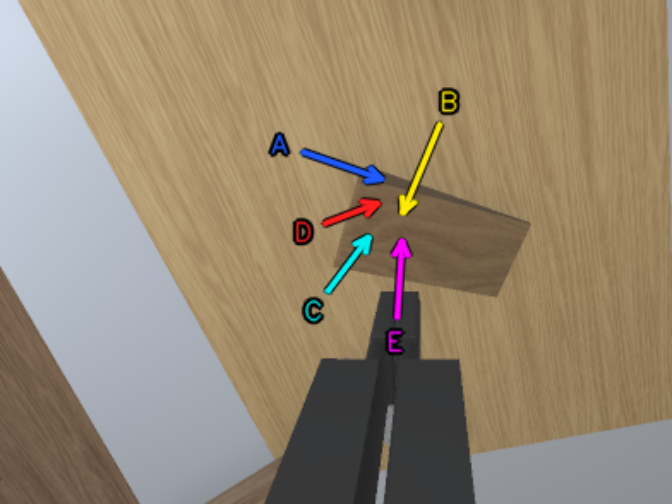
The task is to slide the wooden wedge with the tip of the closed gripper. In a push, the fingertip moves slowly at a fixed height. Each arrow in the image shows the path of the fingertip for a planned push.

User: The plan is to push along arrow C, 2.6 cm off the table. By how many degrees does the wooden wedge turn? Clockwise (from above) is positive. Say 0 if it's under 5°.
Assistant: 24
